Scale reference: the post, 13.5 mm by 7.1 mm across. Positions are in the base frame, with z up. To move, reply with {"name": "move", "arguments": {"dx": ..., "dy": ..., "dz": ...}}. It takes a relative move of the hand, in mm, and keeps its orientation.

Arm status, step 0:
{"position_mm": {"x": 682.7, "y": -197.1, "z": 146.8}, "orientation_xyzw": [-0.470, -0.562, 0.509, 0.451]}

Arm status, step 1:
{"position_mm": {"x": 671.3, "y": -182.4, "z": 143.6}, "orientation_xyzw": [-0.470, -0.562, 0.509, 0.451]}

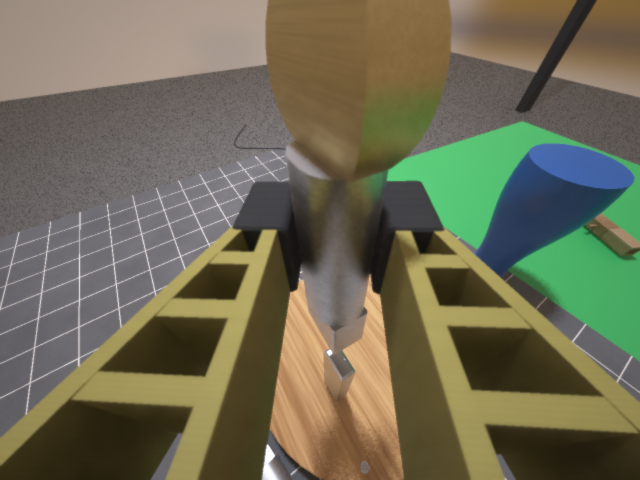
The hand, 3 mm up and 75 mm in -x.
{"name": "move", "arguments": {"dx": -75.0, "dy": 0.0, "dz": 3.0}}

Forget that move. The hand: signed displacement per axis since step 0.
{"x": -11.4, "y": 14.7, "z": -3.2}

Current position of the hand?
{"x": 671.3, "y": -182.4, "z": 143.6}
